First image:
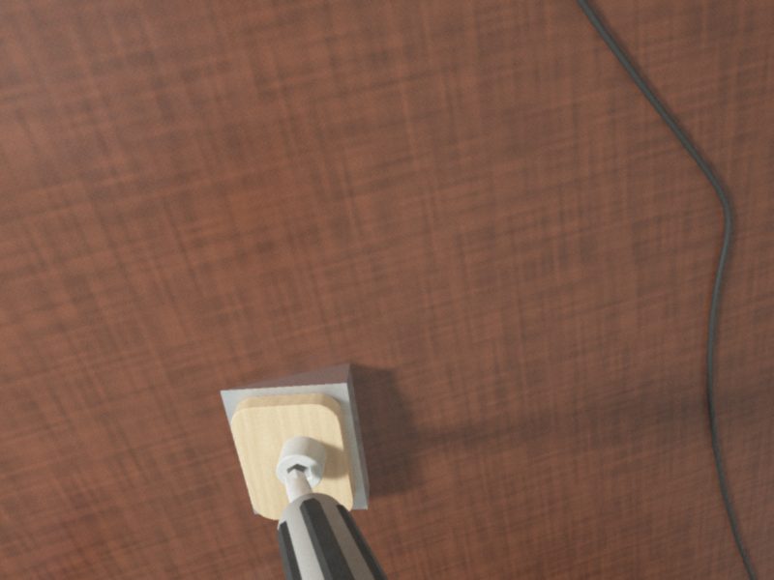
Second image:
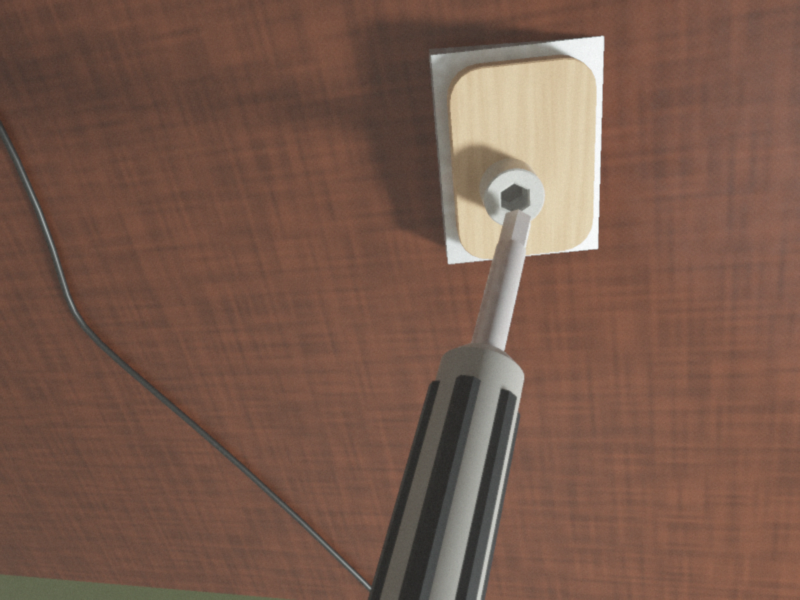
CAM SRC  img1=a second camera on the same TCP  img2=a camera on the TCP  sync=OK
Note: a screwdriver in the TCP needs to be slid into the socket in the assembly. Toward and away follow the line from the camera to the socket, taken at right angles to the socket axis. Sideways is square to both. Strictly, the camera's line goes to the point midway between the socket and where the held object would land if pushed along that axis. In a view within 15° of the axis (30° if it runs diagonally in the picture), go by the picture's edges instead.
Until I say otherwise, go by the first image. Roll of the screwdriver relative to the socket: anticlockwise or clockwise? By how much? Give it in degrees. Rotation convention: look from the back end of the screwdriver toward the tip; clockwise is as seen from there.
4 degrees clockwise
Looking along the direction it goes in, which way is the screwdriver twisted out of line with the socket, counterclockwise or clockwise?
It's twisted 4° clockwise out of line.
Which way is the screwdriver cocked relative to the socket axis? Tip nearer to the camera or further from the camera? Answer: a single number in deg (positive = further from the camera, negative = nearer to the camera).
31
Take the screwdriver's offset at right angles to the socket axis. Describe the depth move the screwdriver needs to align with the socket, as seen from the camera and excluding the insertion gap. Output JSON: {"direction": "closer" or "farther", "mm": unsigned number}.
{"direction": "farther", "mm": 3}
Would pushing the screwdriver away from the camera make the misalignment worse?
No
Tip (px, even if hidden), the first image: (295, 479)
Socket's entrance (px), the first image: (299, 473)
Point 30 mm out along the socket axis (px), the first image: (281, 549)
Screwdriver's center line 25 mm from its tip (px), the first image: (304, 504)
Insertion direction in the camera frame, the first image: [0.04, -0.47, 0.88]
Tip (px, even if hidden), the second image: (518, 218)
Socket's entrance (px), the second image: (514, 198)
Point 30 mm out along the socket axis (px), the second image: (539, 246)
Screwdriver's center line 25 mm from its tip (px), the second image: (498, 300)
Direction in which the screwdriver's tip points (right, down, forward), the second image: [0.26, -0.80, 0.55]
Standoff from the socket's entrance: 6 mm
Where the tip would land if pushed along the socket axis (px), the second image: (514, 210)
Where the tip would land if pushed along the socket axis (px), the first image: (298, 466)
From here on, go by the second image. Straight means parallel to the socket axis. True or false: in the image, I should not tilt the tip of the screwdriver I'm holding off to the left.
False
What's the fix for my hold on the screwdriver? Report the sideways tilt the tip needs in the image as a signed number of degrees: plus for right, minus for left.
-28°
